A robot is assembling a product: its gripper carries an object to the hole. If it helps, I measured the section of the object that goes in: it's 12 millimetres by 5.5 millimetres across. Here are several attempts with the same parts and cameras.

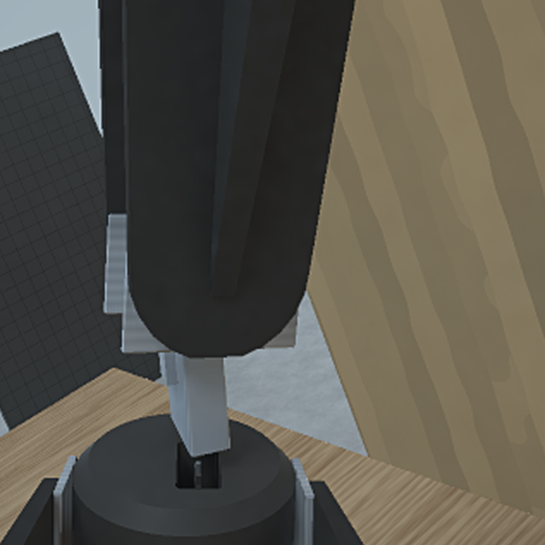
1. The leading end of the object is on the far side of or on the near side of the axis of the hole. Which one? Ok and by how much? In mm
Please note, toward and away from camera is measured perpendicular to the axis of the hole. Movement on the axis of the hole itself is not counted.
3 mm to the far side
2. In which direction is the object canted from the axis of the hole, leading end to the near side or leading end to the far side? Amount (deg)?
3° to the far side
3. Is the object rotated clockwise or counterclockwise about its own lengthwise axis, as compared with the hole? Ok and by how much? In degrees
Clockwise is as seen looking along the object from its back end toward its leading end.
15° counterclockwise
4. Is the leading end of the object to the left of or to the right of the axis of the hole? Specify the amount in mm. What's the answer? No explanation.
0 mm
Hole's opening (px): (198, 464)
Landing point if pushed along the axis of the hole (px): (199, 451)

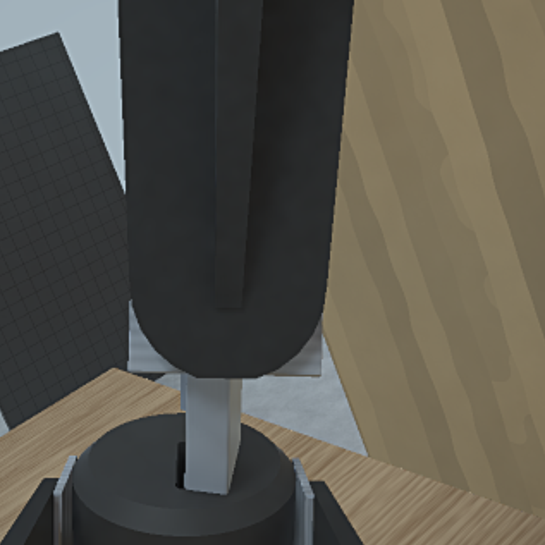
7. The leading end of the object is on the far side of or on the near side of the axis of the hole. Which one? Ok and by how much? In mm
2 mm to the near side
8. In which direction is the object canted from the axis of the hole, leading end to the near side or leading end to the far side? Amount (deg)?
7° to the far side
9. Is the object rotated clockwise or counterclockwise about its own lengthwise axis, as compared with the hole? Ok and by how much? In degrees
11° clockwise
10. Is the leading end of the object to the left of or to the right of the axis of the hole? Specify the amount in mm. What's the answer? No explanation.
2 mm right
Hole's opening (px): (198, 464)
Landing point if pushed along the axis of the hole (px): (213, 471)

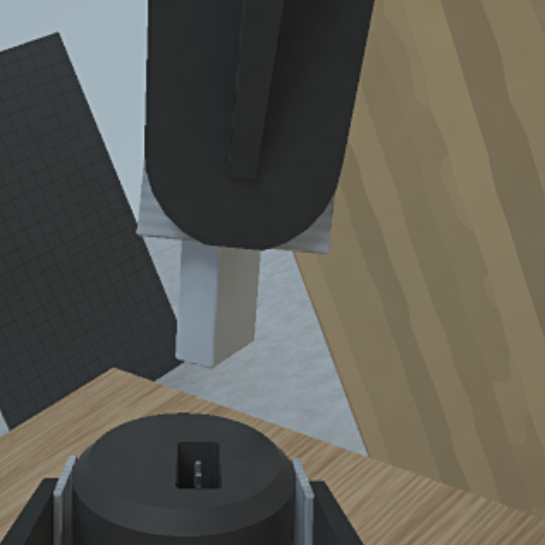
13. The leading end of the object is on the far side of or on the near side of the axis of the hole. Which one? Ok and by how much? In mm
1 mm to the near side
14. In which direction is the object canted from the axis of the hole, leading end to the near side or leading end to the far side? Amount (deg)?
1° to the far side
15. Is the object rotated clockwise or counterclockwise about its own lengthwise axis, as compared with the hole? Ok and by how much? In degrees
31° clockwise
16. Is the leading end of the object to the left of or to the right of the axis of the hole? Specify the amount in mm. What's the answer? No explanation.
2 mm right
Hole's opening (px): (198, 464)
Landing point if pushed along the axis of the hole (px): (213, 467)

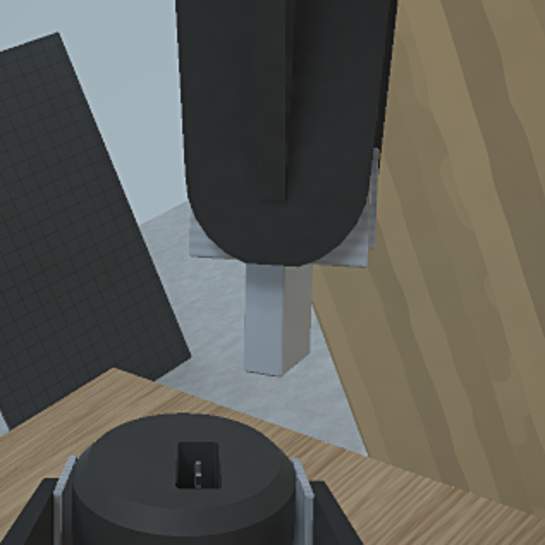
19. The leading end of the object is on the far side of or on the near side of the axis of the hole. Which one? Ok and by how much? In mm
4 mm to the far side
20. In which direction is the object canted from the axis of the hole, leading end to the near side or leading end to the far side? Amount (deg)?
5° to the near side
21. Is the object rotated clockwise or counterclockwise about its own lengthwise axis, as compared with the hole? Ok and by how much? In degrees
27° clockwise
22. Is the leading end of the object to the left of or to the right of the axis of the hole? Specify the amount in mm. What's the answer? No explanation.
10 mm right
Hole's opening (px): (198, 464)
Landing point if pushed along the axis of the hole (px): (274, 452)

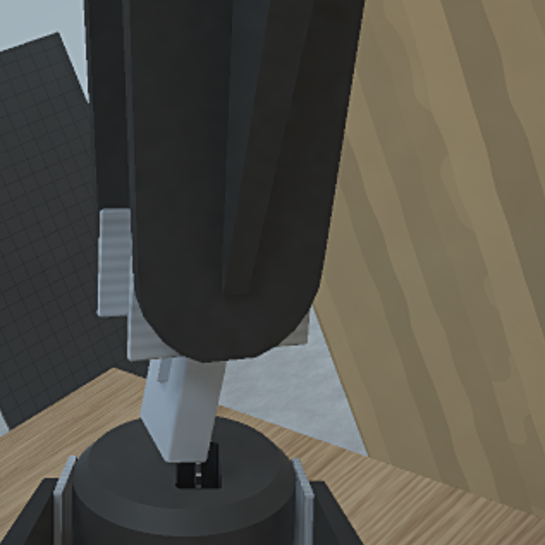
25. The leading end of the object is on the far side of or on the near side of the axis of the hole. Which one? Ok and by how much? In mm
3 mm to the near side
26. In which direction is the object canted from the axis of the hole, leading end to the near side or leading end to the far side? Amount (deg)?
1° to the far side
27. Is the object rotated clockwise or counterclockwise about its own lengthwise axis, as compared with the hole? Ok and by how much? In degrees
20° counterclockwise
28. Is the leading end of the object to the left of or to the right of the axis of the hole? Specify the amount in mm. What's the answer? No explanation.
4 mm left
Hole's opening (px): (198, 464)
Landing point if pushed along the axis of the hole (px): (170, 476)
